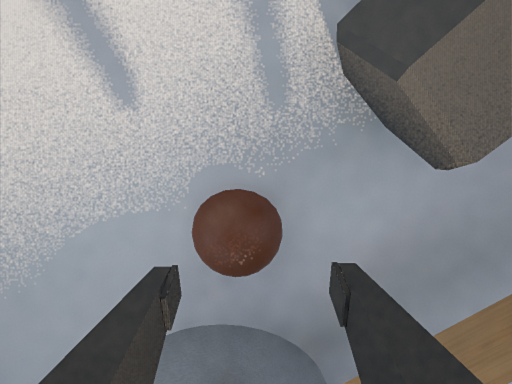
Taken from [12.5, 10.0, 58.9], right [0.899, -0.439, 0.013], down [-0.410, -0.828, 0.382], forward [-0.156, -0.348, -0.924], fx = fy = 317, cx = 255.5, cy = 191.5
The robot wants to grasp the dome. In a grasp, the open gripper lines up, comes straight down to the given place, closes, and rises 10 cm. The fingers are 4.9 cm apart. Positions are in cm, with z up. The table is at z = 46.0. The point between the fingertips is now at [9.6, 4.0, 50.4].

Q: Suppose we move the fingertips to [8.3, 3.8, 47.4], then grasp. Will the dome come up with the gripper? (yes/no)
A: no

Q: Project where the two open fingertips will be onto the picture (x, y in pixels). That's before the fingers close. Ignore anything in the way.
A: [169, 252] and [285, 250]
